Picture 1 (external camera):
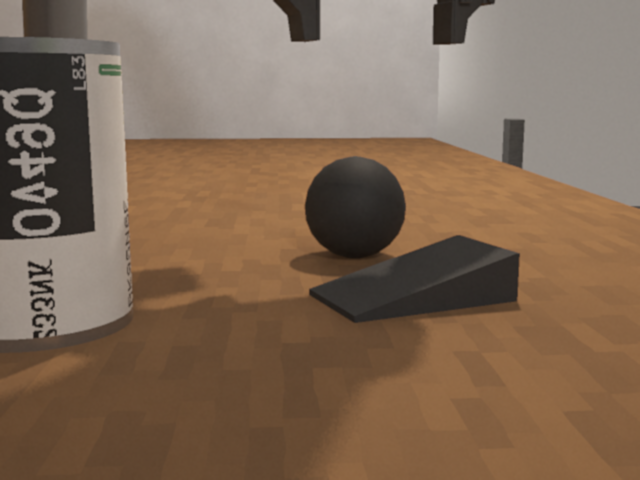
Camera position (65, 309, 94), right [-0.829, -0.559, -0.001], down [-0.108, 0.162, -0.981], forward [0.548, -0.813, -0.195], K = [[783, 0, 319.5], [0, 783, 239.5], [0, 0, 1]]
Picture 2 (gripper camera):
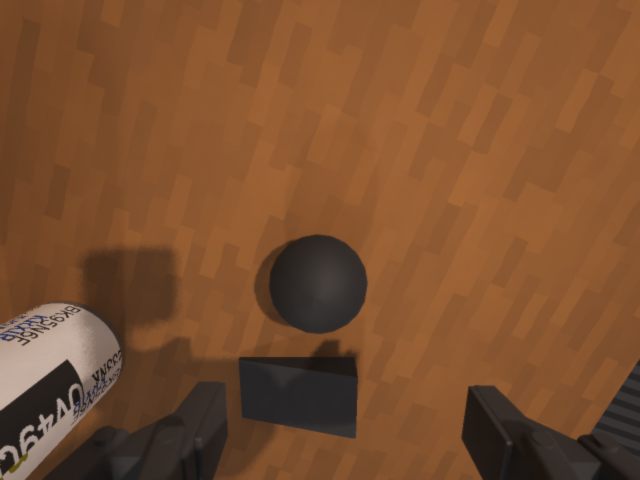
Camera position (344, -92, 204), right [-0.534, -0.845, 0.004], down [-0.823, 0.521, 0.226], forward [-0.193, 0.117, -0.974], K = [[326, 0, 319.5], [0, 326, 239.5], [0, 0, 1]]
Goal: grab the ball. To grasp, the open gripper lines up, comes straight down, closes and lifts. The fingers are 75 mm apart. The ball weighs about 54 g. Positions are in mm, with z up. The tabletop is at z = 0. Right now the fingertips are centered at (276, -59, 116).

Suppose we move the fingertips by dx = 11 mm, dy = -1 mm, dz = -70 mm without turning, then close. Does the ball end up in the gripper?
No

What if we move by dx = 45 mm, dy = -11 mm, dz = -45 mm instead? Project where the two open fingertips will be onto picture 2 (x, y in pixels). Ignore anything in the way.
(215, 239) and (393, 242)

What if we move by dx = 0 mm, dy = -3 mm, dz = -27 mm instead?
(251, 355) and (440, 358)

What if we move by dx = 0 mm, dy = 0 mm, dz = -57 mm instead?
(259, 323) and (413, 325)
